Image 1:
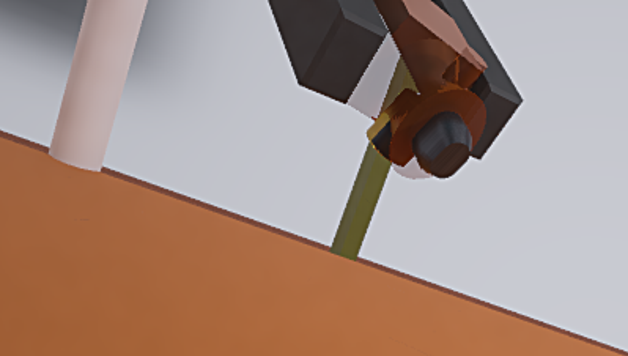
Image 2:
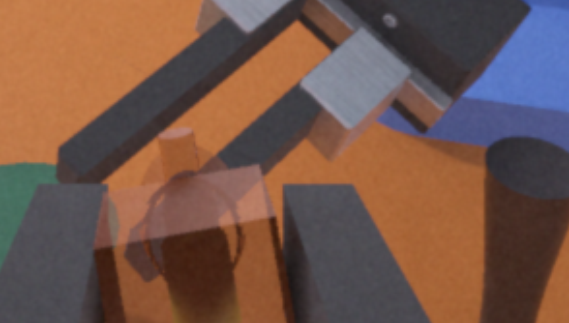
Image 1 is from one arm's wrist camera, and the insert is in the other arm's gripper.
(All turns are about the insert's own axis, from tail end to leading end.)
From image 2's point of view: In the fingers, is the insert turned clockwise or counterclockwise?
counterclockwise
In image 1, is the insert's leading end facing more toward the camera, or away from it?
toward
